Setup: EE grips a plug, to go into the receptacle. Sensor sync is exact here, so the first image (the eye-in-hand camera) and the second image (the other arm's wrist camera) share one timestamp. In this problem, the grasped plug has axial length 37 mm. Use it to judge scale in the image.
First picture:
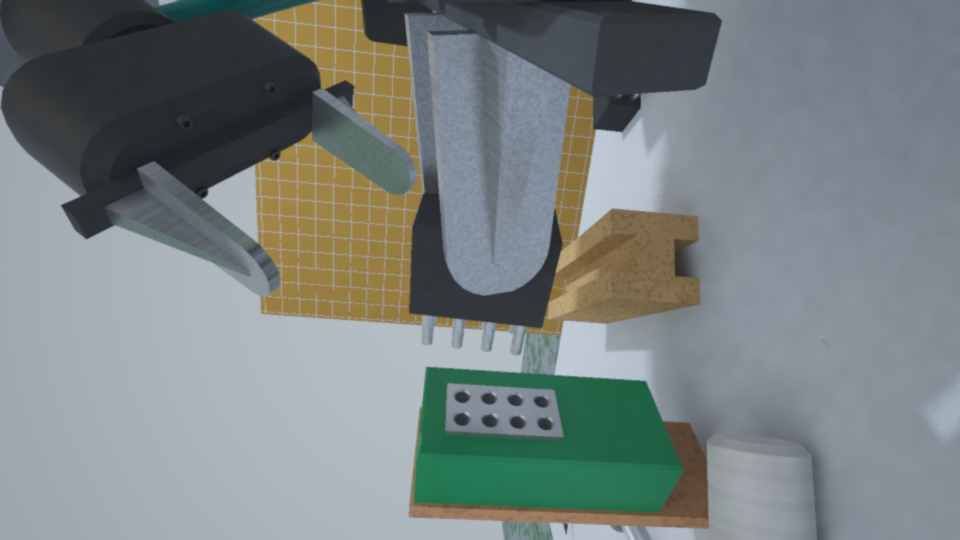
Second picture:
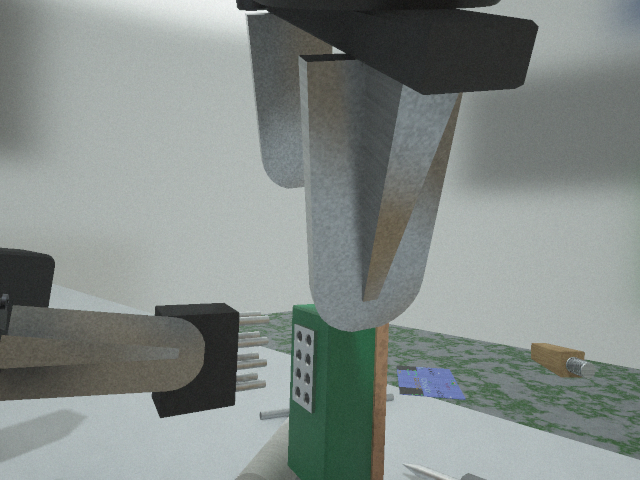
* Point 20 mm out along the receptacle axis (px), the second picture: (257, 372)
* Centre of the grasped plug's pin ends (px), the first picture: (472, 336)
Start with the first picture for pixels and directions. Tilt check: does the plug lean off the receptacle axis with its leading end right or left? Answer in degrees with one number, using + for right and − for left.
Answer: 0
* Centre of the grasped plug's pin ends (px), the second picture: (262, 348)
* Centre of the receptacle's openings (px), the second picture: (302, 366)
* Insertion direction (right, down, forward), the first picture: [-0.11, 0.83, 0.55]
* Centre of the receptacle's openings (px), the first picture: (503, 409)
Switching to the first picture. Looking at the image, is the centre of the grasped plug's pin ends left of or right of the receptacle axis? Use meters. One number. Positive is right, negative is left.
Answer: -0.0122
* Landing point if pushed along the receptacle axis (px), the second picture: (311, 343)
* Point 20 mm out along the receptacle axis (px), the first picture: (513, 359)
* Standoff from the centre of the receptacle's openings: 0.0214 m
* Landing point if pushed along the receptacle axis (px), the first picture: (464, 389)
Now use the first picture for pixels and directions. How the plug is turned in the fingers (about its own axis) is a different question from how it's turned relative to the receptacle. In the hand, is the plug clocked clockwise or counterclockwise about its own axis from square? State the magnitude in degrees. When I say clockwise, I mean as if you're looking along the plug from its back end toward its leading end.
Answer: Clockwise, 17°
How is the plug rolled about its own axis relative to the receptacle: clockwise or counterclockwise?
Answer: Clockwise
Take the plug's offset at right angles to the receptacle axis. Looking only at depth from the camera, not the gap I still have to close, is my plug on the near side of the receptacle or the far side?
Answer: It's on the far side.
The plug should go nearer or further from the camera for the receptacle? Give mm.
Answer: Nearer, 4.7 mm.
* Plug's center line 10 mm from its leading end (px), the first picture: (476, 308)
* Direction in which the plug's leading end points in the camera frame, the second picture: [0.86, 0.02, 0.51]
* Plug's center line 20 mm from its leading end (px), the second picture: (209, 354)
